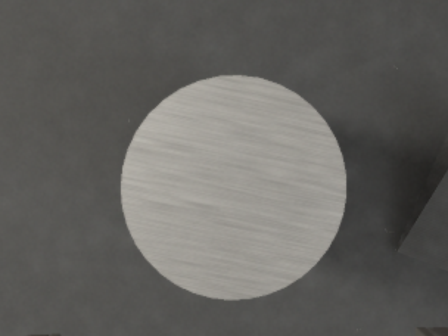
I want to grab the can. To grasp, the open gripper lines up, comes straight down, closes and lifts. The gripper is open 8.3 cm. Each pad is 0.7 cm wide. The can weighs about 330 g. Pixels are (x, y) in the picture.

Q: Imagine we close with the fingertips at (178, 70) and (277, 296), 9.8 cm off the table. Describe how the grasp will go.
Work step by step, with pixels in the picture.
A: Way in: clear.
The fingers overlap it by 2.4 cm from their tips.
Width at the pads: 6.5 cm
Once gripped, the pads press on it head-on.
Weight: about 330 g
Center of mass: (226, 171), 0.2 cm horizontally from the middle of where it's gripped
The pads can hold that.
Answer: It's held firmly, and lifts cleanly.
